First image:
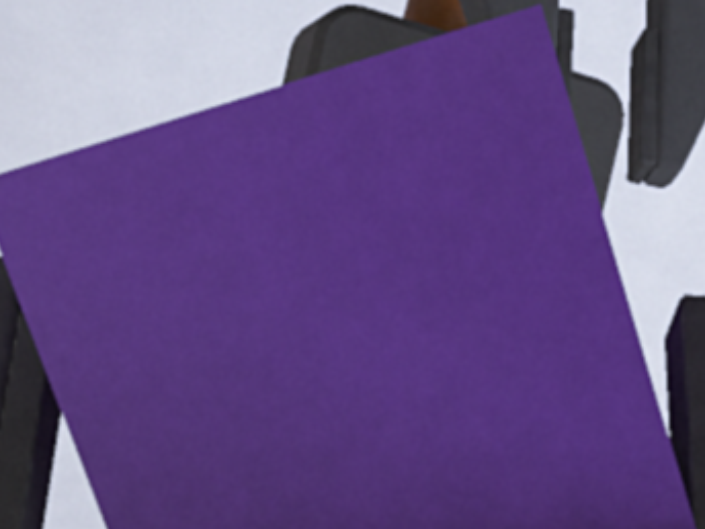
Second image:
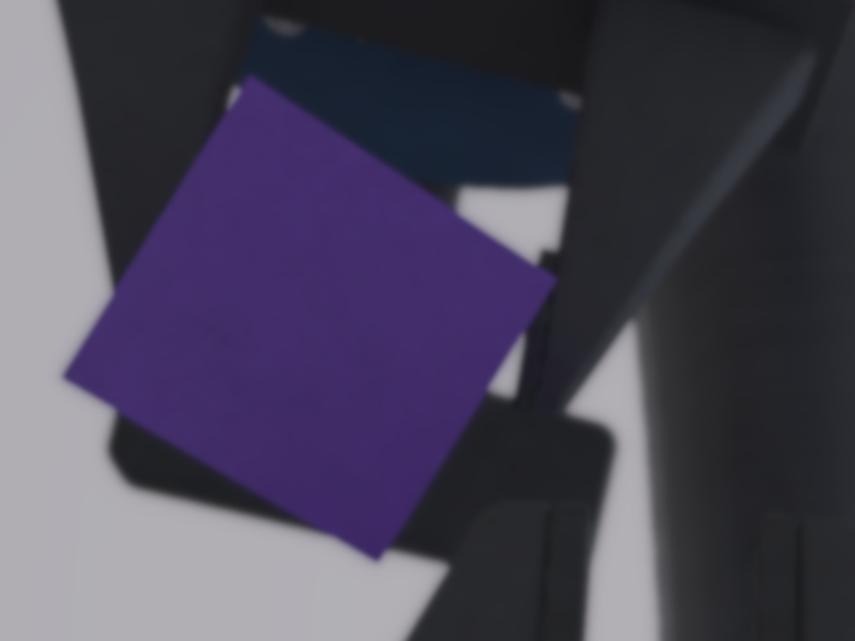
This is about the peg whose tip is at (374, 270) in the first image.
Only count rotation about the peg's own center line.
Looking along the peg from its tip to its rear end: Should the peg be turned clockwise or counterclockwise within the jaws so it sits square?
Counterclockwise

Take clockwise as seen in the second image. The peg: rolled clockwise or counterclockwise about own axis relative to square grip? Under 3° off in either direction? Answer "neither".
Clockwise

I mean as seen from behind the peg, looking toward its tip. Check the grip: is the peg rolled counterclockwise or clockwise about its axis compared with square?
Counterclockwise

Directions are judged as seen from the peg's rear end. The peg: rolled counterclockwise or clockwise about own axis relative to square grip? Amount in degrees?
21° counterclockwise

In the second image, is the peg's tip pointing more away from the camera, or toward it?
Toward
